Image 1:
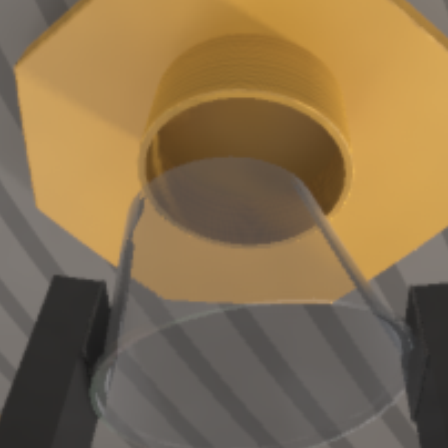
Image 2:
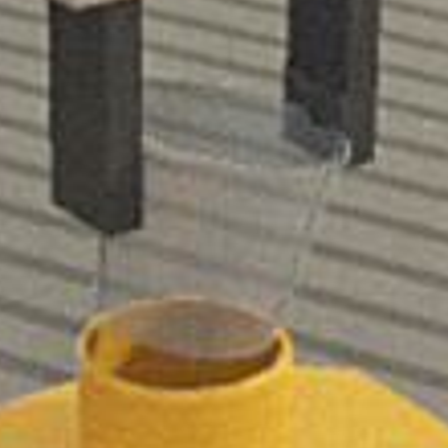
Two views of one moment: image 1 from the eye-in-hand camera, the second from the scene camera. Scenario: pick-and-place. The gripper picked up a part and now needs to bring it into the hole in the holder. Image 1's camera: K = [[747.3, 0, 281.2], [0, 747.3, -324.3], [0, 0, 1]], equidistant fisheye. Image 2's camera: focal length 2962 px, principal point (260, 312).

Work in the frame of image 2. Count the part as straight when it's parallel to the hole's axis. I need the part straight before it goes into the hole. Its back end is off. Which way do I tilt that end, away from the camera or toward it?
Toward the camera.

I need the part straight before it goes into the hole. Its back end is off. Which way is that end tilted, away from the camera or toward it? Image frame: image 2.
Away from the camera.

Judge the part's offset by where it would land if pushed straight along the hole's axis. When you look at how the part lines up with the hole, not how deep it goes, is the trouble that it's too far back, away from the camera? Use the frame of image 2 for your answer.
No

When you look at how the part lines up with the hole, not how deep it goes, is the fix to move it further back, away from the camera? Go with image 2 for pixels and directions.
Yes

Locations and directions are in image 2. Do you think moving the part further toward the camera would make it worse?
Yes

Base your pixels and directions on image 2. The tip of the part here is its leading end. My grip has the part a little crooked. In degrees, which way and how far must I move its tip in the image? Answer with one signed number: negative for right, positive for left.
-11°
